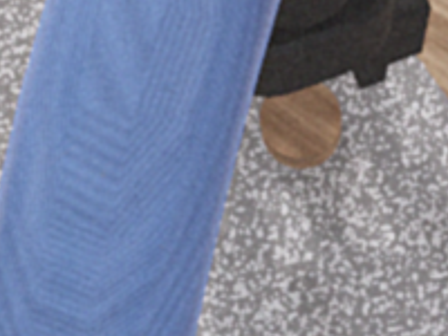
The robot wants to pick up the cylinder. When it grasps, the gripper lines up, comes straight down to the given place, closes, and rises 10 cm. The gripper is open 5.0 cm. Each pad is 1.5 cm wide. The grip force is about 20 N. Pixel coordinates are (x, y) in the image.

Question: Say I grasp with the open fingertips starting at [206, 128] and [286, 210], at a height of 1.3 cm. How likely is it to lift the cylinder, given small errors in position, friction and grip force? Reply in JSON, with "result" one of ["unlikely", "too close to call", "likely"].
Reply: {"result": "unlikely"}
